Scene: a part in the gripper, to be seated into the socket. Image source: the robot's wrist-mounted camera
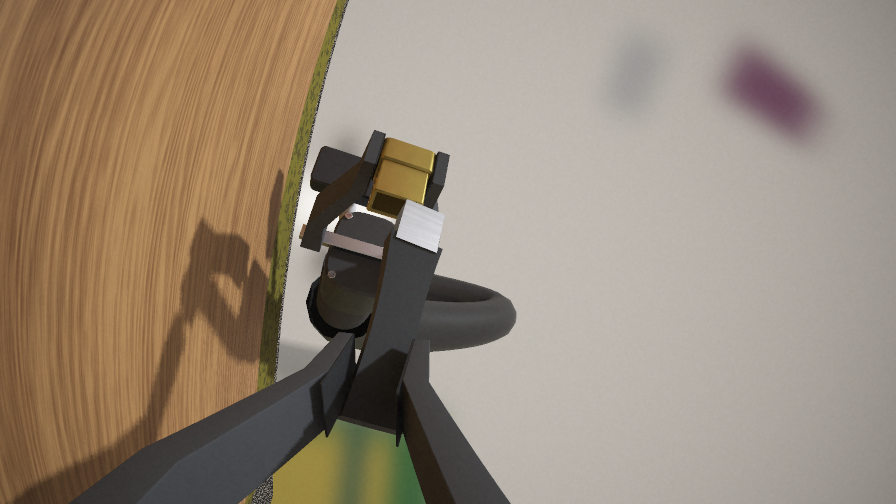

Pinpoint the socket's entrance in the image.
(393, 207)
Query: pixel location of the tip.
(421, 213)
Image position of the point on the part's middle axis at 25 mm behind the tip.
(407, 267)
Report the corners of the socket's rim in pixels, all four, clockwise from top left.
(376, 192), (417, 205), (409, 221), (370, 209)
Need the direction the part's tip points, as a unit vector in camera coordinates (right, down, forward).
[0.15, -0.81, 0.57]
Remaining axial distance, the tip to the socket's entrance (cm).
0.3 cm
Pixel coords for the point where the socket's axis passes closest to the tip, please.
(392, 213)
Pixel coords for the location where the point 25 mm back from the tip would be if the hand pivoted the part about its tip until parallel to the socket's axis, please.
(411, 269)
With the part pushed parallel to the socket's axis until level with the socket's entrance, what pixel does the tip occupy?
(422, 207)
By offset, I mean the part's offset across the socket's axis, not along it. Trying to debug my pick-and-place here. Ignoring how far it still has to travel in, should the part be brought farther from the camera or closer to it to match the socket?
Farther
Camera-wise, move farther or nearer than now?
Farther
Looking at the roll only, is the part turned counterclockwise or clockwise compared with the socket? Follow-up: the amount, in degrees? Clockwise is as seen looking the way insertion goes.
3 degrees clockwise
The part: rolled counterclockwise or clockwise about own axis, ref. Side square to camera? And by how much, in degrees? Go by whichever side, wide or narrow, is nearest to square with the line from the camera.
13 degrees clockwise
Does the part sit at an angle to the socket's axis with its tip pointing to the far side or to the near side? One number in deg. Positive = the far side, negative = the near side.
2
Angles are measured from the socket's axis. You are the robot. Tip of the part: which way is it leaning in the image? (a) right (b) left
a
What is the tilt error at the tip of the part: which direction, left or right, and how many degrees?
Right, 3°
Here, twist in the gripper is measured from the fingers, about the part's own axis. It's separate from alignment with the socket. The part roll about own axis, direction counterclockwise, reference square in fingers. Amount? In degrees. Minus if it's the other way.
-25
